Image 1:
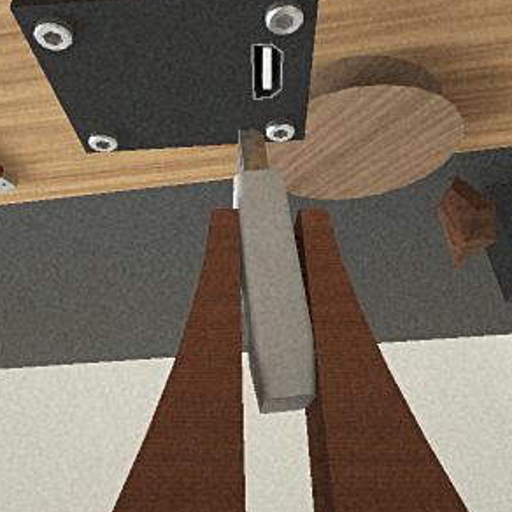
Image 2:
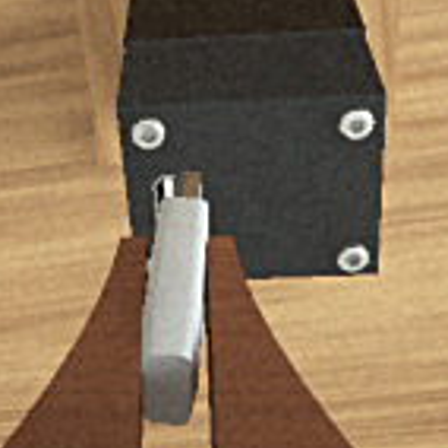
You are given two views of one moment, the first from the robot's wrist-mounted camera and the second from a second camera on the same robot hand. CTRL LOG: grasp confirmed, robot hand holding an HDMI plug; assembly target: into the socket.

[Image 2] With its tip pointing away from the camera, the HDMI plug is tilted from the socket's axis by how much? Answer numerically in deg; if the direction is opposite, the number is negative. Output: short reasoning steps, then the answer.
If it were straight, the HDMI plug would be seen about 38° from end-on
It's seen about 38° from end-on
Its back end leans 38 - 38 = 0°
So: 0
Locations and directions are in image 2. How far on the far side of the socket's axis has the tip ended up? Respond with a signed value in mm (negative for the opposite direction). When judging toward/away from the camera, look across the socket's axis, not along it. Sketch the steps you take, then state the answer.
Image 2: tip at (187, 202), socket at (169, 206)
Image 1: tip at (249, 150), socket at (267, 72)
Let g be the gap along the axis, d the offset away from image 2's camera, and s the offset to the right in image 2
s ≈ 3.3 mm
In image 2 it looks -0.9 mm out along the axis: 0.62 g + 0.79 d - 0.01 s = -0.9
In image 1 it looks 14.0 mm out along the axis: 0.74 g - 0.66 d - 0.11 s = 14.0
Solving: g = 10.8 mm, d = -9.6 mm
So: -9.6
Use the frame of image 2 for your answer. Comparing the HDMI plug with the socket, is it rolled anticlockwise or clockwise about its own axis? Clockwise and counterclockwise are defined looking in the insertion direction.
clockwise
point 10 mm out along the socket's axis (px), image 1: (272, 115)
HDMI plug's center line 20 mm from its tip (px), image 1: (264, 253)
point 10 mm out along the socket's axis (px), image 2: (168, 240)
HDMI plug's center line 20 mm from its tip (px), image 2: (178, 281)
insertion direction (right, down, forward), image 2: [0.02, -0.46, 0.89]
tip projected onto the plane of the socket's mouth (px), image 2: (188, 166)
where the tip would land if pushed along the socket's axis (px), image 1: (246, 104)
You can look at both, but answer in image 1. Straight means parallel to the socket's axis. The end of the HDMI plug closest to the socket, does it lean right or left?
It leans left.
